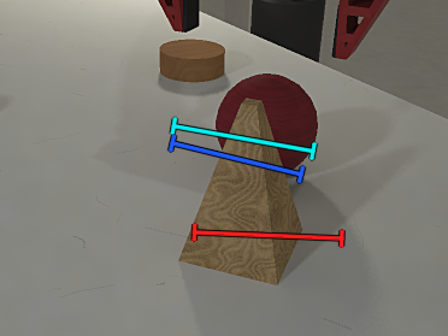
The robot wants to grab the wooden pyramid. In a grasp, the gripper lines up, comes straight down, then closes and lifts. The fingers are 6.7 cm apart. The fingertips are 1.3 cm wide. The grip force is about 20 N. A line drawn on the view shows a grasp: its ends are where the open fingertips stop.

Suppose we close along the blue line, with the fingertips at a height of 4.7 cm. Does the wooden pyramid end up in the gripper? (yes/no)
yes
